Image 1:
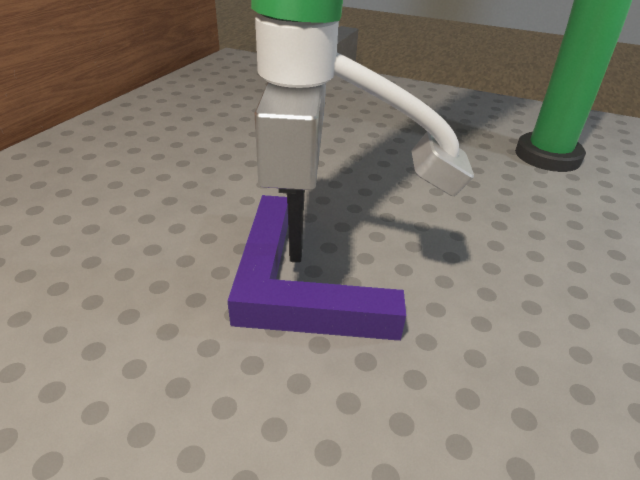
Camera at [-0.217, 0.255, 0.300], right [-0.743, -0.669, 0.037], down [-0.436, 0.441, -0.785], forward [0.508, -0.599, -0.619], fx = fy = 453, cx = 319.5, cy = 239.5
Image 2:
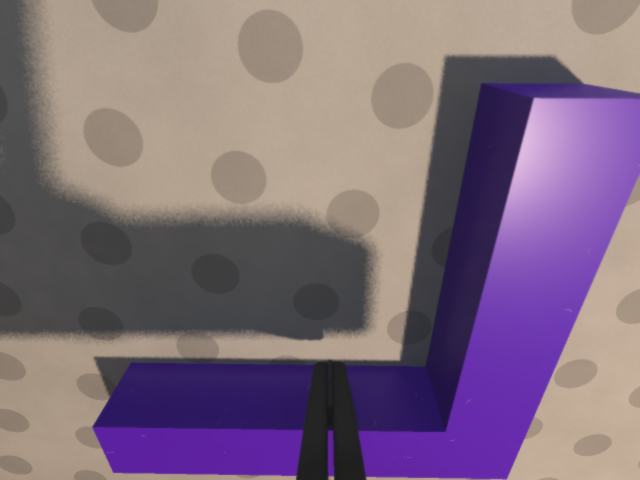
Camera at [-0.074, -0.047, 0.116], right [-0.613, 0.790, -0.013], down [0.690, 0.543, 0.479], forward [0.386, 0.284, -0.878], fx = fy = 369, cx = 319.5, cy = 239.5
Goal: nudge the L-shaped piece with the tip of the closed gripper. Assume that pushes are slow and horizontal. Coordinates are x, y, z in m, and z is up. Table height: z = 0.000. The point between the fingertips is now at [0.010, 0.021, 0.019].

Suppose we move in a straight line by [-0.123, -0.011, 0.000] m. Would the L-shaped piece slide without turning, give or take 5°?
No.
